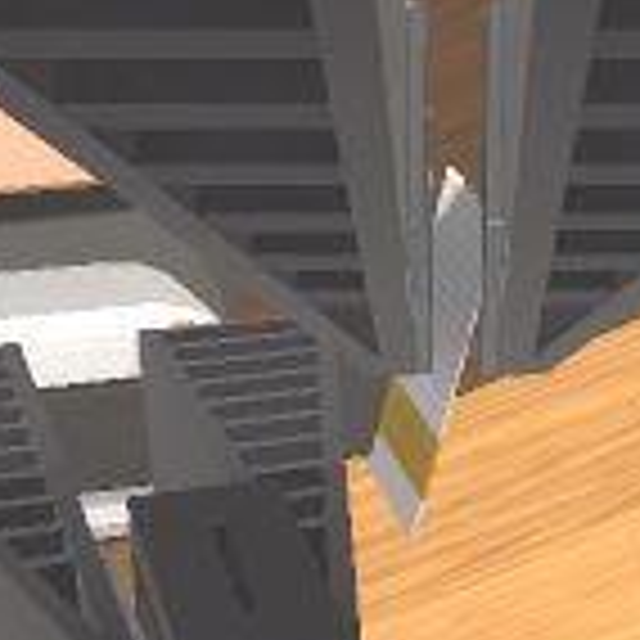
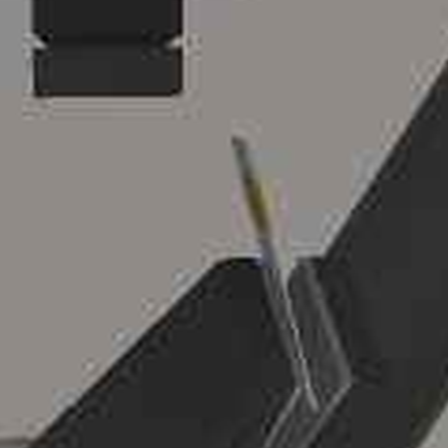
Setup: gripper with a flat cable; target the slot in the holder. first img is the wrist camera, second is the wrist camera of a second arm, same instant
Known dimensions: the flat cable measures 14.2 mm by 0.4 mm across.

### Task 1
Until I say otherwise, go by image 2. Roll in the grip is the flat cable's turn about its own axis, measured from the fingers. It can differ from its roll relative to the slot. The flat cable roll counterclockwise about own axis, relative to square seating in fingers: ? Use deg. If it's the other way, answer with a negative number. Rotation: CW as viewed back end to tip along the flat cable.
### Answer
+18
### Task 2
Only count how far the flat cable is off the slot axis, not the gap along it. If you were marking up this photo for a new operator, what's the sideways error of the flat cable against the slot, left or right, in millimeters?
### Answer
Right, 14.4 mm
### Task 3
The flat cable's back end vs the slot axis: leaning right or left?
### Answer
right
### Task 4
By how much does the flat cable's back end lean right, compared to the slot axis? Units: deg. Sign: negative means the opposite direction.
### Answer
+14
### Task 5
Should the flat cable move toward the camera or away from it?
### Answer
toward
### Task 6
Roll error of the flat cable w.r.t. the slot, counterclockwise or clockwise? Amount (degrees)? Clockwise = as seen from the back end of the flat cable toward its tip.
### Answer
clockwise, 1°
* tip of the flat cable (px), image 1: (390, 502)
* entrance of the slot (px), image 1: (234, 564)
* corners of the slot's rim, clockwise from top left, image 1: (210, 523), (224, 521), (260, 607), (245, 610)
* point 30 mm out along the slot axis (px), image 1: (222, 264)
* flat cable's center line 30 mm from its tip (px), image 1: (474, 194)
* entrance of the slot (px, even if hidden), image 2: (108, 92)
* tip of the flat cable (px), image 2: (238, 139)
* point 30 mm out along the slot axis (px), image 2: (112, 361)
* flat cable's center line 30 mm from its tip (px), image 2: (306, 396)
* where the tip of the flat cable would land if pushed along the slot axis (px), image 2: (238, 90)
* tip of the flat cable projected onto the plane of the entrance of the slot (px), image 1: (389, 552)
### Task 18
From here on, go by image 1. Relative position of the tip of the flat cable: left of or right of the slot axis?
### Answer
right
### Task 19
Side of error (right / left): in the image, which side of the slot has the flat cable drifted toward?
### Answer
Right
